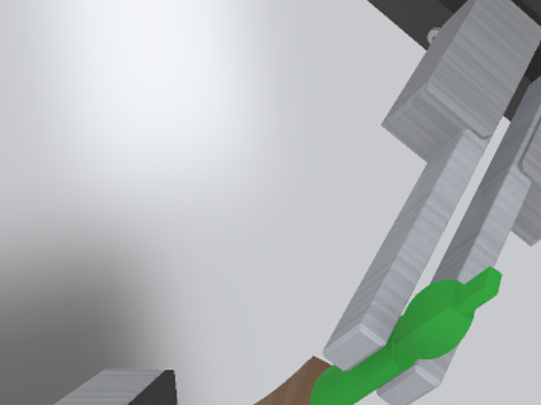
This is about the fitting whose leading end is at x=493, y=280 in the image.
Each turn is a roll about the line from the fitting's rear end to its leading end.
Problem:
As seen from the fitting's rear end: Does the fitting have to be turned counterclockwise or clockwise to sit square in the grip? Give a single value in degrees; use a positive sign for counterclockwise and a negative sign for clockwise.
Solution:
10
